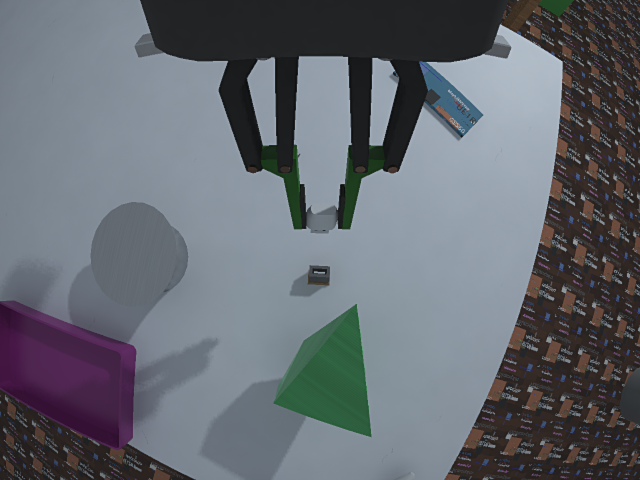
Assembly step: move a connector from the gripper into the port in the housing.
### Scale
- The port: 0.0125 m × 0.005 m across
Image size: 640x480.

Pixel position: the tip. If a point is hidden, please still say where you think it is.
(319, 230)
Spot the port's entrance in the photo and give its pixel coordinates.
(319, 271)
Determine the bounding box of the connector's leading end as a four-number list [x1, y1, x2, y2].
[310, 226, 328, 233]
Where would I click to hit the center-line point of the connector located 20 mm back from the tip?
(321, 217)
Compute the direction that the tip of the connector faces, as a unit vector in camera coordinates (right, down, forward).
[-0.07, 0.36, 0.93]
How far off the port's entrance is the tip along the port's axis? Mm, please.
Can't tell exactly from this far: probably 52 to 82 mm. A closer look would help.
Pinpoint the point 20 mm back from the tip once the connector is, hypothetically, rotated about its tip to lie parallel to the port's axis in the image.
(320, 215)
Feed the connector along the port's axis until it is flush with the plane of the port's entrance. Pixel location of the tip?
(316, 269)
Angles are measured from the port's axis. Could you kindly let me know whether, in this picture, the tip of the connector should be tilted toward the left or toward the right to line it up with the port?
The tip should be tilted toward the right.
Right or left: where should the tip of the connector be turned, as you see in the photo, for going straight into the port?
right
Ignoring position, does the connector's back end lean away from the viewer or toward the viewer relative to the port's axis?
toward
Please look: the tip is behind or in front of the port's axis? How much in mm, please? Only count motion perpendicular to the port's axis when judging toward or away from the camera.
1.8 mm behind
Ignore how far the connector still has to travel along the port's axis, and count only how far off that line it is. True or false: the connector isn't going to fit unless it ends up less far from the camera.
True
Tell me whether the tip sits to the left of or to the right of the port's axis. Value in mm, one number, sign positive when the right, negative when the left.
-2.8
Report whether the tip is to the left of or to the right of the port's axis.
left
